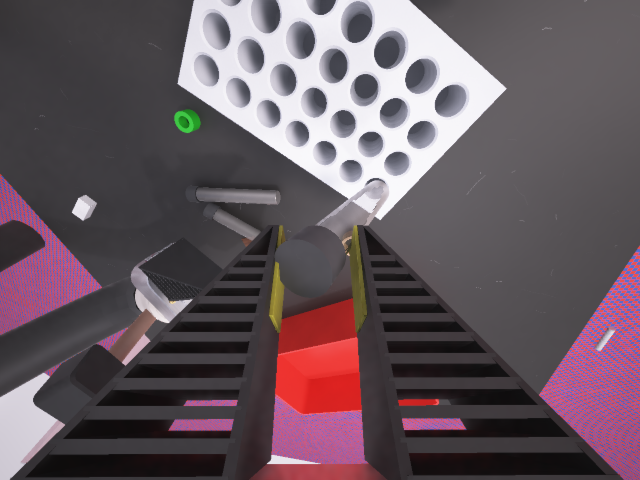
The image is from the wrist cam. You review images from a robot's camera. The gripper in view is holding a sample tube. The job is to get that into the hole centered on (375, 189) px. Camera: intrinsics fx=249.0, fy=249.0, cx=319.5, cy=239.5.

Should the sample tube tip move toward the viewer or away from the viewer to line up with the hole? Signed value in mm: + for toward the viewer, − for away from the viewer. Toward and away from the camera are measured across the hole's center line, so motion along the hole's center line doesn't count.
-13.0
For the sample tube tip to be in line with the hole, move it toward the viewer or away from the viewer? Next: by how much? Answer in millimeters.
13.0 mm away
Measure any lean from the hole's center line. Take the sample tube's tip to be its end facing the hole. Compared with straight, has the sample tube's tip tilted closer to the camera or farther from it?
Farther from the camera.
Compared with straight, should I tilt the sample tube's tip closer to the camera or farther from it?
Closer to the camera.
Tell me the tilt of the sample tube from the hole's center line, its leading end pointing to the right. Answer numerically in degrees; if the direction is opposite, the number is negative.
11.8
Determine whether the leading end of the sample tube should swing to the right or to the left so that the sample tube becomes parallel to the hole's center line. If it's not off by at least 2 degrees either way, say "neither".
left
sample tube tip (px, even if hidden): [377, 192]
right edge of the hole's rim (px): [387, 188]
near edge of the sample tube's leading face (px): [377, 181]
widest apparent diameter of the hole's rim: 24 px
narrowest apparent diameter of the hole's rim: 21 px
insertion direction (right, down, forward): [0.17, -0.57, 0.80]
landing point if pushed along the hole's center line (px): [376, 173]
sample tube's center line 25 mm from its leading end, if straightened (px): [377, 211]
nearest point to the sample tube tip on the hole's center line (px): [375, 210]
